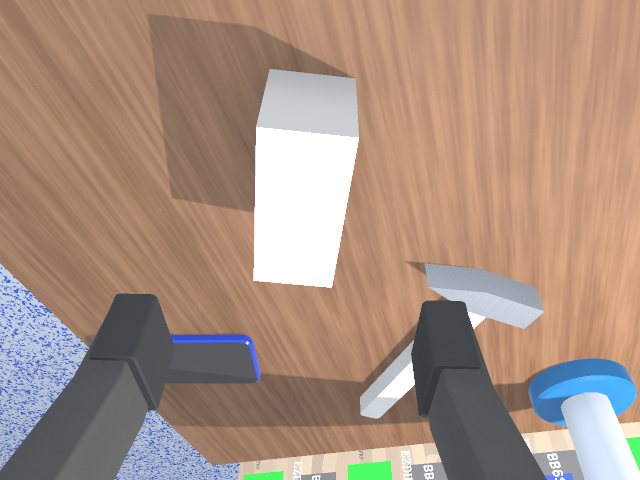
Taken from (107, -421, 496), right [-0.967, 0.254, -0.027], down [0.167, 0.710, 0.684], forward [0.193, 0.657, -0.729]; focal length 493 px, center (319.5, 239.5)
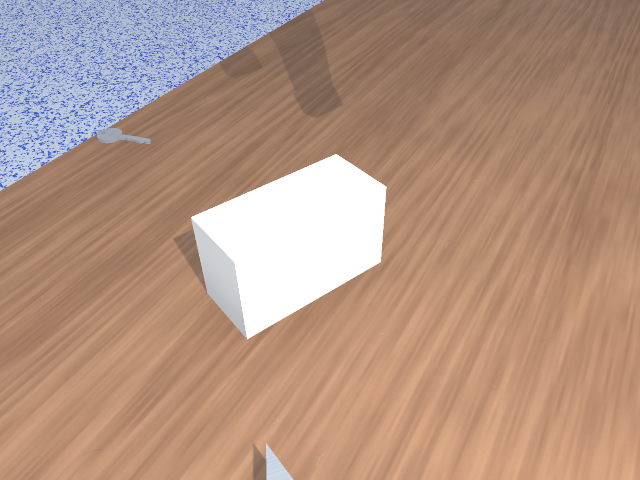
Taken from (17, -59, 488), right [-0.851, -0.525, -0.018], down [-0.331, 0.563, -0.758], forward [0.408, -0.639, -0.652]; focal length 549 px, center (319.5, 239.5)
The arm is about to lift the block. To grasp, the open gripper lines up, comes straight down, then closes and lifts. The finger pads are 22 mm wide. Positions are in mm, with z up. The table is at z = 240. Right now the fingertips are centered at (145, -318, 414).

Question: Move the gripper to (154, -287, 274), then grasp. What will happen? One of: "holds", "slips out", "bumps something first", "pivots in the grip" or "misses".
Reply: holds

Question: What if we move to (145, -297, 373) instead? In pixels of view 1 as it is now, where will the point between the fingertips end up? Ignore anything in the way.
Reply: (316, 270)

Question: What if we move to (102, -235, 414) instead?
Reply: (468, 445)

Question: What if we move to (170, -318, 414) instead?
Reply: (204, 338)

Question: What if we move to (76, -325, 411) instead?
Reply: (555, 262)

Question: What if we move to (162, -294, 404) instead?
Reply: (263, 353)

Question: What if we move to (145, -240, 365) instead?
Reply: (348, 341)

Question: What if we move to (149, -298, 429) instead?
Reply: (291, 414)

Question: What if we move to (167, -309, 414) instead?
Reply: (227, 355)
